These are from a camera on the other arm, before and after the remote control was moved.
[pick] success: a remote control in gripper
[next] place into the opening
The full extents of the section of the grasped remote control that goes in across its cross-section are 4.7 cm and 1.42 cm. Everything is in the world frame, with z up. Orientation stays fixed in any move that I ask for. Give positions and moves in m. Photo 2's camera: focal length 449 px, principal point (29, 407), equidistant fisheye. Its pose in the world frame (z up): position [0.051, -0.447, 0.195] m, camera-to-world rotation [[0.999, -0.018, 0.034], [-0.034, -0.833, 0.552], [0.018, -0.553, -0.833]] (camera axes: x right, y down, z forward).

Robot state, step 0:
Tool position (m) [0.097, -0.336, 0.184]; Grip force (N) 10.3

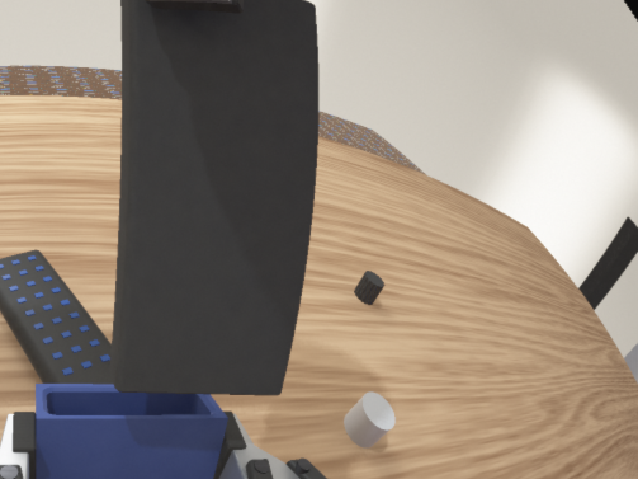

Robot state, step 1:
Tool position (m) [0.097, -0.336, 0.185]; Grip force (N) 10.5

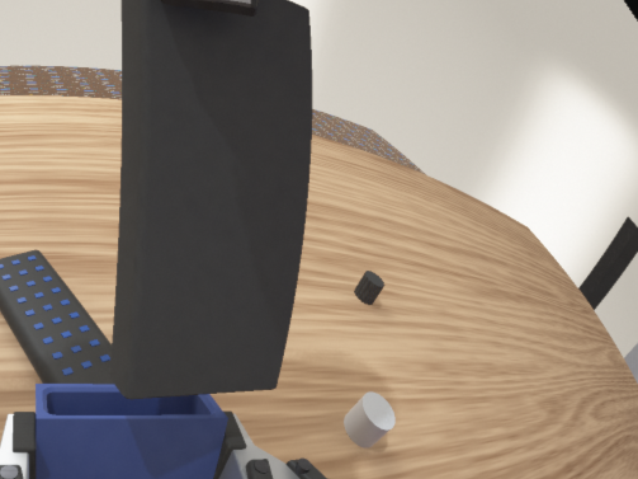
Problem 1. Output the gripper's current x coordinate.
0.097 m

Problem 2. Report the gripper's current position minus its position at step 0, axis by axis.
[0.000, 0.000, 0.001]

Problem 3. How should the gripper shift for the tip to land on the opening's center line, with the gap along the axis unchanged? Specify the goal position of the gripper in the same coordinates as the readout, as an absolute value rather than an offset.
[0.082, -0.325, 0.179]
